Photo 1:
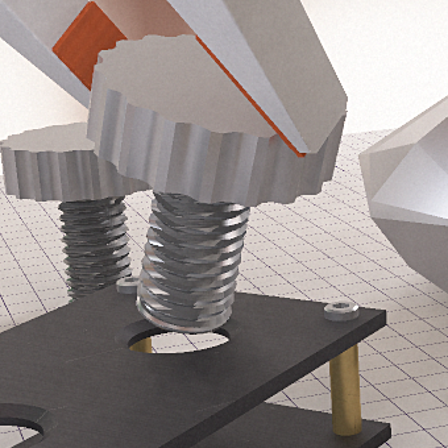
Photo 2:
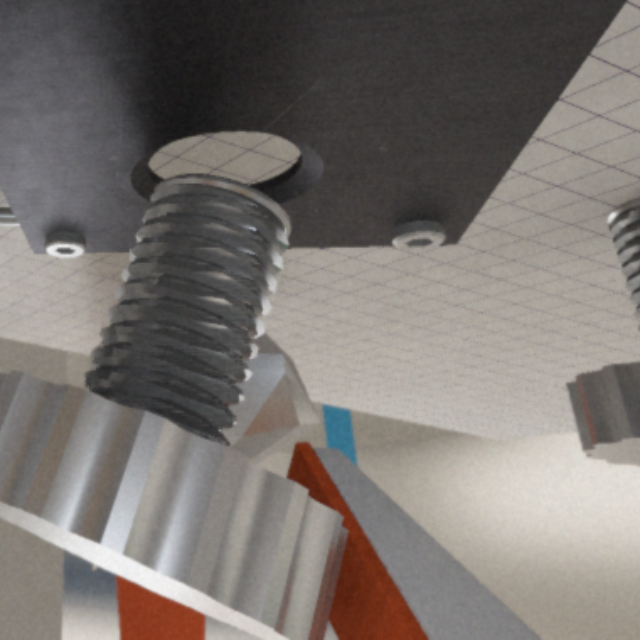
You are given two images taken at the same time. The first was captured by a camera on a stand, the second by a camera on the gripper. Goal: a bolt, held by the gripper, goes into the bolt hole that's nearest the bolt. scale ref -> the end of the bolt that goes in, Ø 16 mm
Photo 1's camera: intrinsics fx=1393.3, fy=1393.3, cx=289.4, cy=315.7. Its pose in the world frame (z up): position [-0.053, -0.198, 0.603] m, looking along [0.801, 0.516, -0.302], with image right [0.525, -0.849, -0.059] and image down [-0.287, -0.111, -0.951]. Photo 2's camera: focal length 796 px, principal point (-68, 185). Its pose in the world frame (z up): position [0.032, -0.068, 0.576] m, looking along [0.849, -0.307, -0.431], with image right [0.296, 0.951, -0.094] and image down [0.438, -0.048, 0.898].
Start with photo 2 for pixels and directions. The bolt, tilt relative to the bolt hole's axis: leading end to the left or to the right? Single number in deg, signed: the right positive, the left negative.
19
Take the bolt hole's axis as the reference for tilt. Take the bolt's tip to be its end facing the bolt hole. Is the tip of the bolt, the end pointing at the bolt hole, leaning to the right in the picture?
Yes
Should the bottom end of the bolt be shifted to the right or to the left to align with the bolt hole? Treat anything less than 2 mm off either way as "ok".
ok
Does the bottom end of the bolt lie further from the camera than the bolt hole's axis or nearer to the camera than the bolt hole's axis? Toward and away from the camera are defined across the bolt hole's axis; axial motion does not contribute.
Further
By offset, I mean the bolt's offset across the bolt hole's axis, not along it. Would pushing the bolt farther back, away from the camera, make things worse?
Yes
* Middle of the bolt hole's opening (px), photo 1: (178, 332)
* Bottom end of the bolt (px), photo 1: (182, 310)
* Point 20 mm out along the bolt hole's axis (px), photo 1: (167, 213)
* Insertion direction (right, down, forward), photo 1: [0.06, 0.95, 0.30]
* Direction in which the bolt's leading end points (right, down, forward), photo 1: [-0.19, 0.85, 0.50]
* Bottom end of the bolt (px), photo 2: (221, 208)
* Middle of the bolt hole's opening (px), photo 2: (223, 176)
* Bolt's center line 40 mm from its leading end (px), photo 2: (105, 557)
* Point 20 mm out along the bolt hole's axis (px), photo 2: (235, 347)
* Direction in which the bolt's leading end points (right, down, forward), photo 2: [0.41, -0.84, 0.36]
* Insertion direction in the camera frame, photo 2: [0.09, -0.90, 0.43]
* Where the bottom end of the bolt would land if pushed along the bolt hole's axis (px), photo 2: (219, 181)
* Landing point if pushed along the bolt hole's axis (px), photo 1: (184, 330)
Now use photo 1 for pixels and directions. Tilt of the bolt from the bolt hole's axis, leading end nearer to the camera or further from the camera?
Further
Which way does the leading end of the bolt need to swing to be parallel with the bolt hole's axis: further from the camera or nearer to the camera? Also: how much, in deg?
Nearer, 14 degrees
